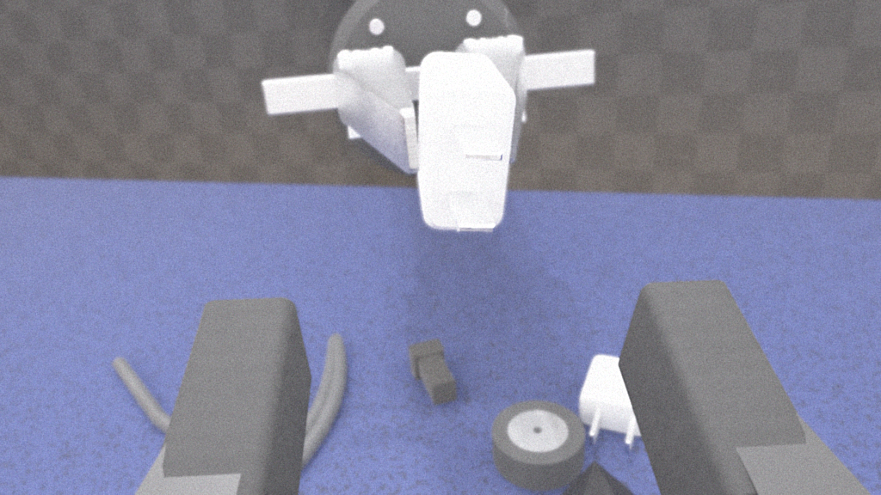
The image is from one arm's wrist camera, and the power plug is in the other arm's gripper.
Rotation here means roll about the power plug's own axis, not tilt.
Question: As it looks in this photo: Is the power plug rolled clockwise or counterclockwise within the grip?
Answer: Clockwise
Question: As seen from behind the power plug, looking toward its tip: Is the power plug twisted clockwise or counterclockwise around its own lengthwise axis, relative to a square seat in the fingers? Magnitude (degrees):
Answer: Counterclockwise, 8°
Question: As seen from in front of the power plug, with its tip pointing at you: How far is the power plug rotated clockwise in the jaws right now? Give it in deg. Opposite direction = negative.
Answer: 8
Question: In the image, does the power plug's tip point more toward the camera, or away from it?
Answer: Toward
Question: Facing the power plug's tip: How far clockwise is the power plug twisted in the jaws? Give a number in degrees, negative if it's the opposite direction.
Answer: 8
